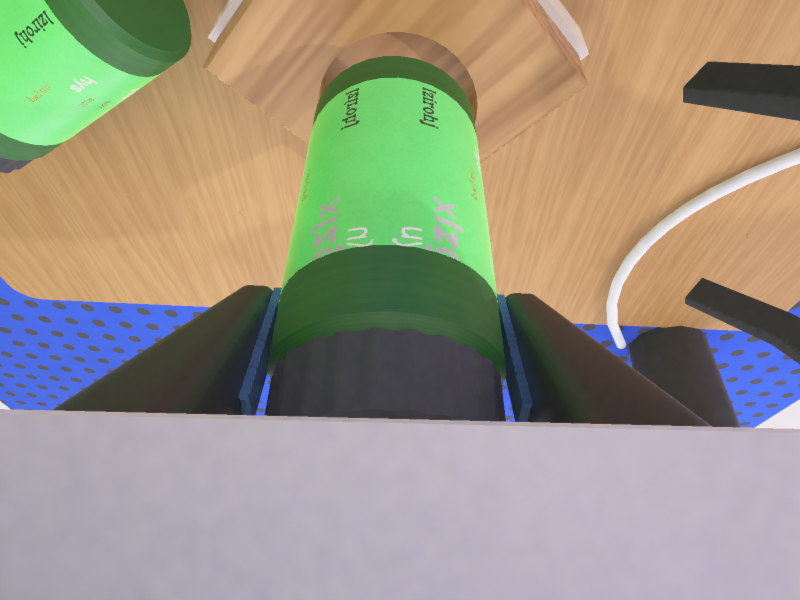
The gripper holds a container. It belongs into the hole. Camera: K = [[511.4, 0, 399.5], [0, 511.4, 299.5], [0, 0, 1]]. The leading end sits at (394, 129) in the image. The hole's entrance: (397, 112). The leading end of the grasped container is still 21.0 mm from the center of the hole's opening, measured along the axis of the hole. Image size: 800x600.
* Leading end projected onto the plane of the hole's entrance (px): (398, 83)
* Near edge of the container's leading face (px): (399, 60)
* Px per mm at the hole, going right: 3.4
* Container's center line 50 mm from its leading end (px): (389, 284)
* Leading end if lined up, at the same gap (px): (394, 158)
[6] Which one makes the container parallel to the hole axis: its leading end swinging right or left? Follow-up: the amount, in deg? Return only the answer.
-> Right, 2°
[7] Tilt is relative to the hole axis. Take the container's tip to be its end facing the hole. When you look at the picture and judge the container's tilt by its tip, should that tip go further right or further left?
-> The tip should go further right.
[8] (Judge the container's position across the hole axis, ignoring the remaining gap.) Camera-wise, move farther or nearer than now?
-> Farther
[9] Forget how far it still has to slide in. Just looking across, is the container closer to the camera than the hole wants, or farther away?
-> closer
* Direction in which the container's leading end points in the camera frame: [0.01, -0.80, 0.60]
